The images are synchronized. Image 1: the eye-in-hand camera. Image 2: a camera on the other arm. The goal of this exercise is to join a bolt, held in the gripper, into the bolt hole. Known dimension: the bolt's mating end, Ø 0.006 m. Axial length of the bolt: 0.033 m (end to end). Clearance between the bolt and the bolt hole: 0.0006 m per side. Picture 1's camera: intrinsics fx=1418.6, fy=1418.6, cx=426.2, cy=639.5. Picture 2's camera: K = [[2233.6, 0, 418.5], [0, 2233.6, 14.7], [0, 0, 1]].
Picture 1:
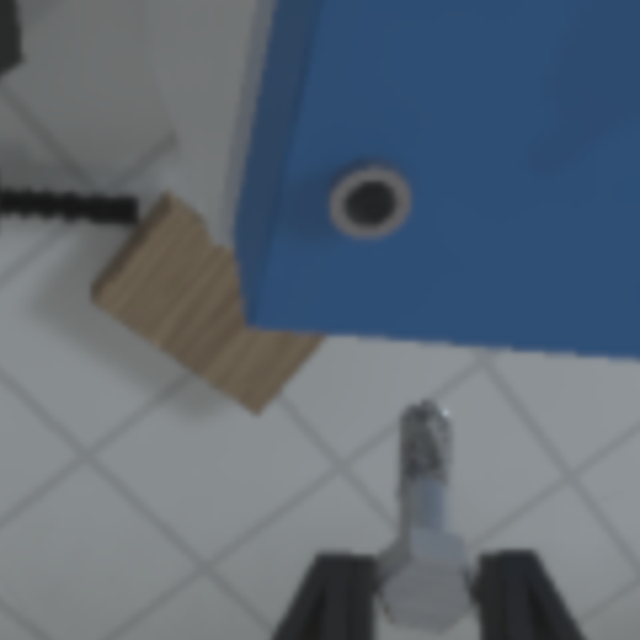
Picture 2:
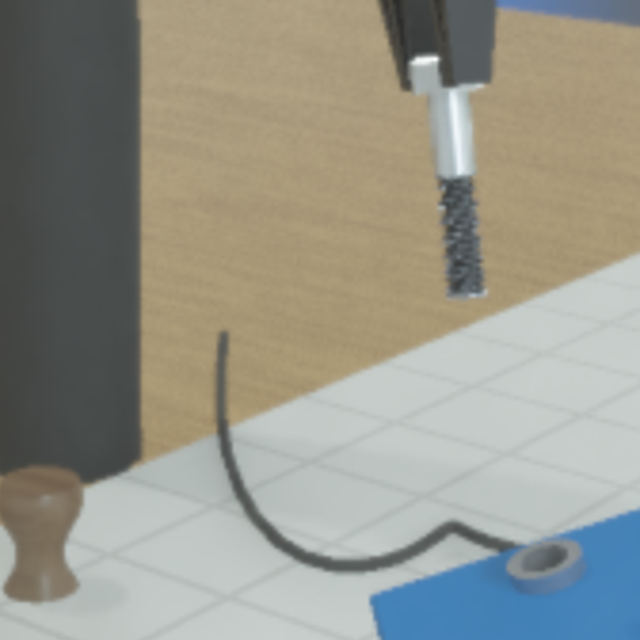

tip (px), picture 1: (424, 421)
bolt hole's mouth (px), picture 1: (370, 204)
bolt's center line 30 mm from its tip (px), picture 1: (426, 577)
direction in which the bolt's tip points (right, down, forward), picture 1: [-0.01, -0.64, 0.77]
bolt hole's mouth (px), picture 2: (544, 558)
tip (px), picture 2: (467, 296)
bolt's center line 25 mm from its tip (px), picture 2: (449, 115)
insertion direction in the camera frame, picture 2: [0.27, 0.94, 0.21]
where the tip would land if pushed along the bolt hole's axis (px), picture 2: (542, 559)
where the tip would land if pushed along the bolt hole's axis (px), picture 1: (370, 205)

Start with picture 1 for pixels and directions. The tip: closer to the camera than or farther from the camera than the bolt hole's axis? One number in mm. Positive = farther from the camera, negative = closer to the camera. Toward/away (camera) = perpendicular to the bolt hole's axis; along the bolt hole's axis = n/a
0.2

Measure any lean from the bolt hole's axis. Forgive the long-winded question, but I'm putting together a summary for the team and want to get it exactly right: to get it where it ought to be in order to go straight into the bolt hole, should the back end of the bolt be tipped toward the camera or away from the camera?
Away

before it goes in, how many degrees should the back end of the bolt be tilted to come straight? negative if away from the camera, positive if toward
-15.8°

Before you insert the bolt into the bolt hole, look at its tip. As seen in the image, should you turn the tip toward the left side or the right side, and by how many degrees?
The left side, 6.8 degrees

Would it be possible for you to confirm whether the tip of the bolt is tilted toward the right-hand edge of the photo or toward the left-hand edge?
It is tilted toward the right-hand edge.
